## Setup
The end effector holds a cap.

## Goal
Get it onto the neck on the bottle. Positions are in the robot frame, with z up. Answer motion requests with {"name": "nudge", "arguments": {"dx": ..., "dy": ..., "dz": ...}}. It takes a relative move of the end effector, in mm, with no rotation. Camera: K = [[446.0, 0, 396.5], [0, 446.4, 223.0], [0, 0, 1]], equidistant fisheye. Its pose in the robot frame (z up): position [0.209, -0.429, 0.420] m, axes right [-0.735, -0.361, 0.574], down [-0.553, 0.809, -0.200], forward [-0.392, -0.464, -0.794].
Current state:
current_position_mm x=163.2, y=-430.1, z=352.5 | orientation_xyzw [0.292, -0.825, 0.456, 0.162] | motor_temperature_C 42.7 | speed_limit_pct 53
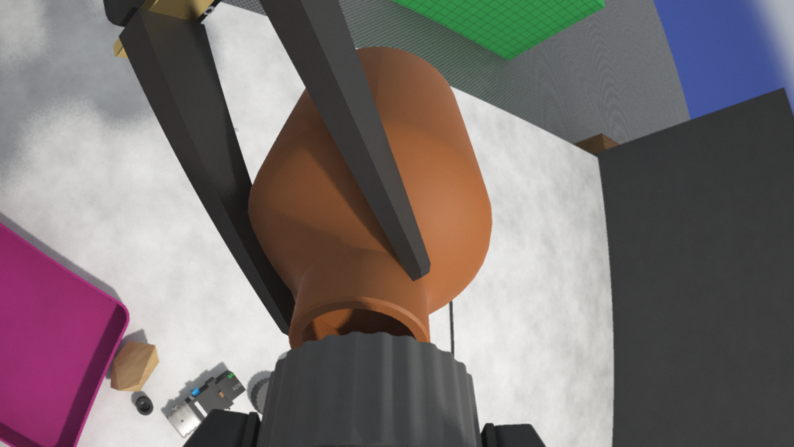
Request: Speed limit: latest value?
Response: 53%
